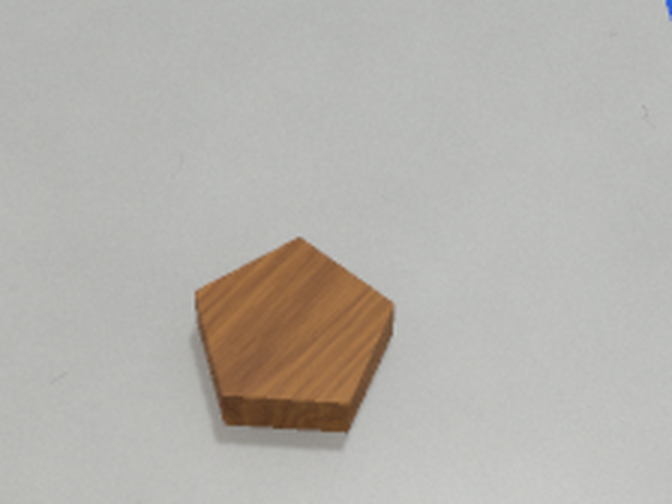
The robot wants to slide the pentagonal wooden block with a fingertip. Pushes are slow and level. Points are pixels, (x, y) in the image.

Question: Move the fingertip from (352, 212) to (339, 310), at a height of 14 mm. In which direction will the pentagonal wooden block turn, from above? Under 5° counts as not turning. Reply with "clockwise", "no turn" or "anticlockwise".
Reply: clockwise
